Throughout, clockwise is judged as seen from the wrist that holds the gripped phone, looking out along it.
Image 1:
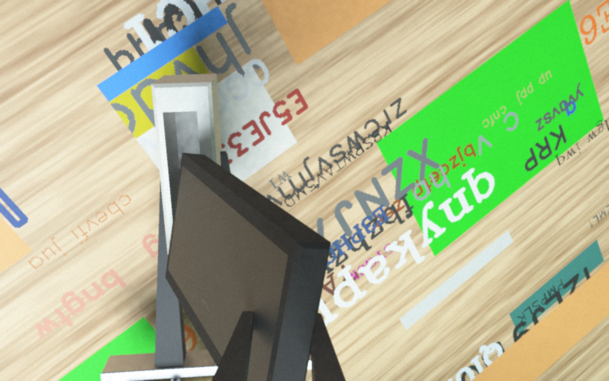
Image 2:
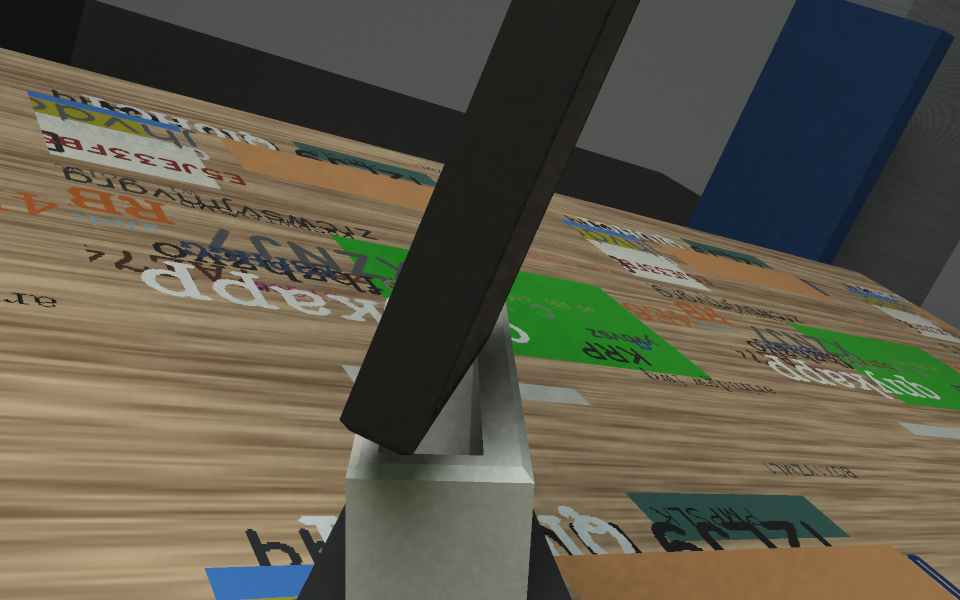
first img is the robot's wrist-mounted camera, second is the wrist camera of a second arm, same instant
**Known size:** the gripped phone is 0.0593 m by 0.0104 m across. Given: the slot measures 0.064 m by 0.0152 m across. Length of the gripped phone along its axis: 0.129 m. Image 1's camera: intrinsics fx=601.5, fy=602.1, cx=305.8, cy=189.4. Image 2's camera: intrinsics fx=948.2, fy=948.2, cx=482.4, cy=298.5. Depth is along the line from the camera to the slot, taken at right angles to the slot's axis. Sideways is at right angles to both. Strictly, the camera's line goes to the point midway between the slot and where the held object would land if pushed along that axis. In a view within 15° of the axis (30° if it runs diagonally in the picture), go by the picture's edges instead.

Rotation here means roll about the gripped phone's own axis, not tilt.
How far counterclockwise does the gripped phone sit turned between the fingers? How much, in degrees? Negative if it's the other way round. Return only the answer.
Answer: -8
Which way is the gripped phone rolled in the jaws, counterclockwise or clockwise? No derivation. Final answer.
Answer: Clockwise
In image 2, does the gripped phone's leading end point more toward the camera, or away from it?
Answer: Away
